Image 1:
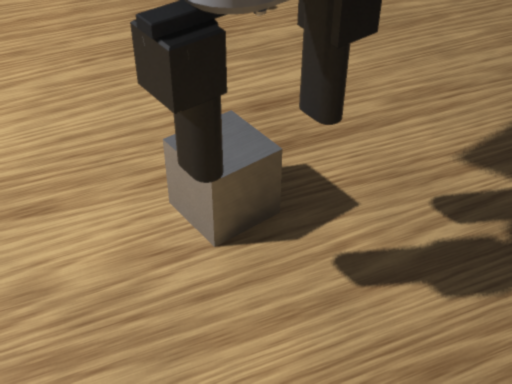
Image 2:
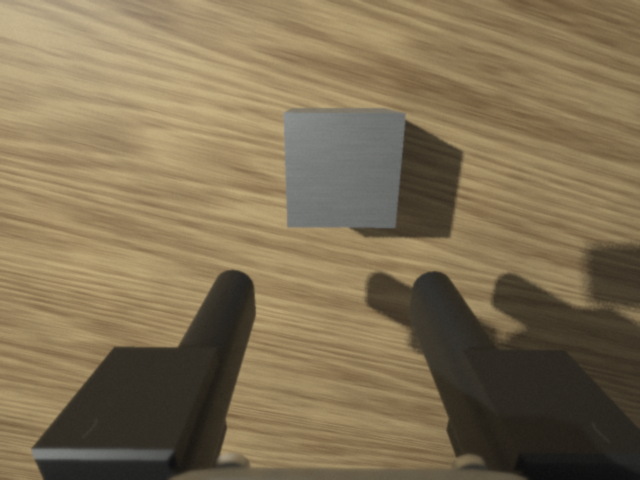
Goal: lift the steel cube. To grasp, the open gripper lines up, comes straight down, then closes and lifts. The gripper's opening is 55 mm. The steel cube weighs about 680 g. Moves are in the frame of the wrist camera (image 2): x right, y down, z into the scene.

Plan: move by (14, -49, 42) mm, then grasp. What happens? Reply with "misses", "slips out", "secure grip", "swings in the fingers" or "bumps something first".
bumps something first

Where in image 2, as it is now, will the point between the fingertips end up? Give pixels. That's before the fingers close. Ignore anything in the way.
(358, 181)
